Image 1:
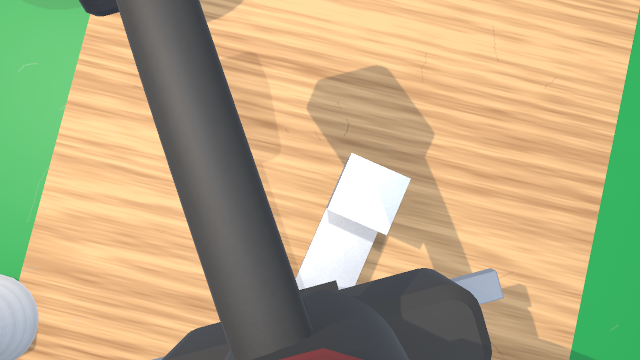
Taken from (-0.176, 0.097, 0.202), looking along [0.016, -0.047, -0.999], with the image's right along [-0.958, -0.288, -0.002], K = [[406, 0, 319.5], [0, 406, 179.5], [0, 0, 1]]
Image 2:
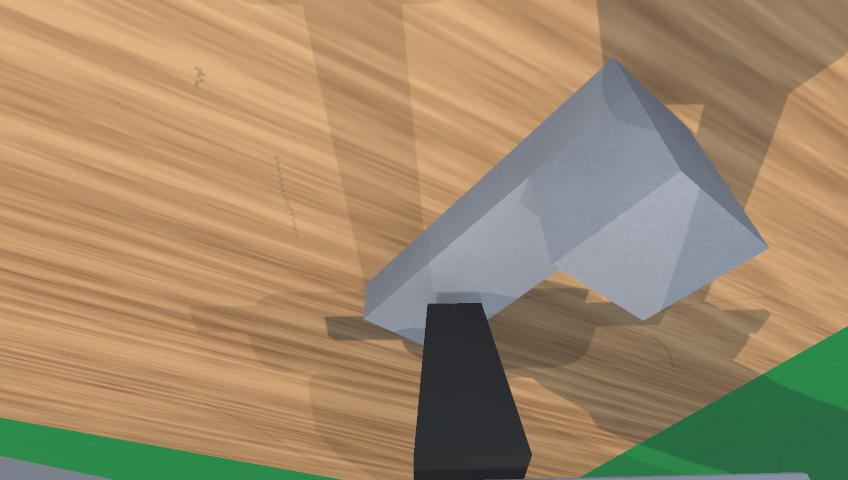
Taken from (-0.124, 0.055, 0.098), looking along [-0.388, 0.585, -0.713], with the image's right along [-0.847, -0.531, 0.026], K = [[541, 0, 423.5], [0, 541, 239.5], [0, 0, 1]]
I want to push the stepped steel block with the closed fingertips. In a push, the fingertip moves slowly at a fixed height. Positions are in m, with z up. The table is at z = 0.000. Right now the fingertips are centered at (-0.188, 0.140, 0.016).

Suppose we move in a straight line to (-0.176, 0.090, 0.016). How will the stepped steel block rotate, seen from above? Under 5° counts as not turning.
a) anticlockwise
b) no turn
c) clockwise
c
